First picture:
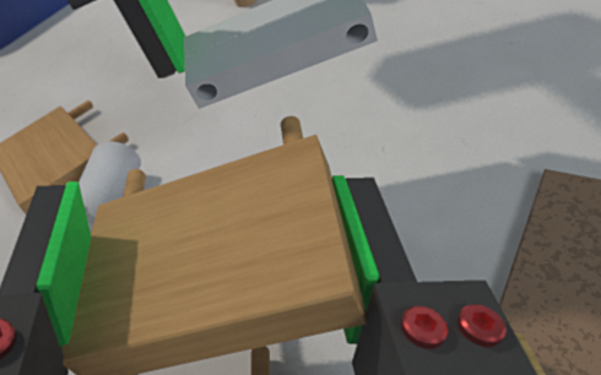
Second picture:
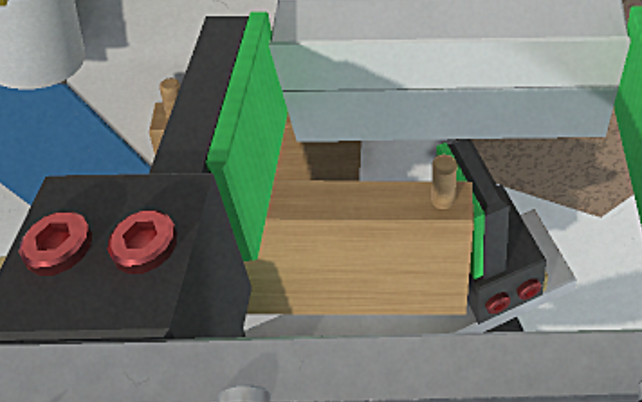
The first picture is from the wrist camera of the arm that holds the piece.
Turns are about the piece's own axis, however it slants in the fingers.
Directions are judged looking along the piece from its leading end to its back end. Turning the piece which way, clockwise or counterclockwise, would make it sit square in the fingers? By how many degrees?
Counterclockwise, 23.5 degrees
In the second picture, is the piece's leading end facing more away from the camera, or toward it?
Toward
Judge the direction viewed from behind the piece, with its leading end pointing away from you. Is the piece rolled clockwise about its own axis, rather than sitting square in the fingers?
No
